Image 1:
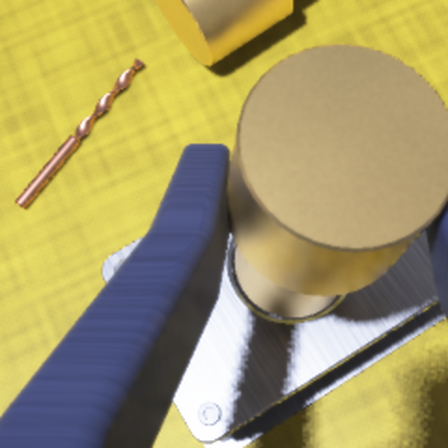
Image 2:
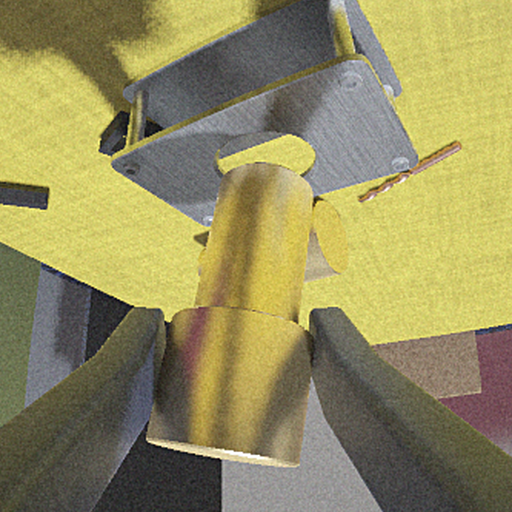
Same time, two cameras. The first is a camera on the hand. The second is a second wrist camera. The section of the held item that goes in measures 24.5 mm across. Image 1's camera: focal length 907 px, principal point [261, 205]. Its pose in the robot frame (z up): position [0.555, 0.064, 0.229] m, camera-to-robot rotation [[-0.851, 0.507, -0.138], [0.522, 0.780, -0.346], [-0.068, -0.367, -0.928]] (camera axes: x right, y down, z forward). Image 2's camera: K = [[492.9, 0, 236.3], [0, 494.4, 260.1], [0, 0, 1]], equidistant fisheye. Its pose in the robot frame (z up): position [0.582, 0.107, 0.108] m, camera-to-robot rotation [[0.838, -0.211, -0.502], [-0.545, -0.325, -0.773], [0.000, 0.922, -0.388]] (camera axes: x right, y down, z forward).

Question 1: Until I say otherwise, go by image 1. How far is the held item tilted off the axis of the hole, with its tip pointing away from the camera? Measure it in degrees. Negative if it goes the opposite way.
+3.8

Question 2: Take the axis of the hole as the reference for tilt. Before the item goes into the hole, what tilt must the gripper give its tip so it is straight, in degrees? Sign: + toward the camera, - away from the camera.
+3.8°

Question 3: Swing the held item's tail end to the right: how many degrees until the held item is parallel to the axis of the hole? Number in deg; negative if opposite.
-9.1

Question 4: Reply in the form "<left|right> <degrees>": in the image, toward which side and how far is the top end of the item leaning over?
right 9.1

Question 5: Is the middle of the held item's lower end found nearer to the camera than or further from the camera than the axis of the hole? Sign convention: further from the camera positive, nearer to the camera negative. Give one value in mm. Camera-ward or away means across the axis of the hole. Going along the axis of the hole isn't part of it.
-4.0

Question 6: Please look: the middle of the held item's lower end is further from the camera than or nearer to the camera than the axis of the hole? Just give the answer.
nearer
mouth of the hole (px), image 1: [291, 260]
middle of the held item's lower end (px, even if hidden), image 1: [290, 264]
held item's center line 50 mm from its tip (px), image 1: [328, 185]
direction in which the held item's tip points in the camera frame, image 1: [-0.10, 0.32, 0.94]
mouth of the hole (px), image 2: [266, 164]
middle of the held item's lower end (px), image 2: [267, 185]
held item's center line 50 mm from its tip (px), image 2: [236, 373]
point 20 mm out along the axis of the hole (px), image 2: [268, 228]
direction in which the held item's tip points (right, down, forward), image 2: [0.16, -0.89, 0.42]
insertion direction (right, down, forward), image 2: [0.00, -0.92, 0.39]
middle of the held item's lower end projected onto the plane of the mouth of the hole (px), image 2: [266, 156]
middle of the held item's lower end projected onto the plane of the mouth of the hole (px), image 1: [291, 276]

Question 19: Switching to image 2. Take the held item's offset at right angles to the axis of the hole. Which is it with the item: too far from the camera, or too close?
Too close to the camera, 4.0 mm.

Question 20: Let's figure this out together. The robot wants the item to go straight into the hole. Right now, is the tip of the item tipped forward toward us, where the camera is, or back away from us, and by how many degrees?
Back away from us, 3.2 degrees.
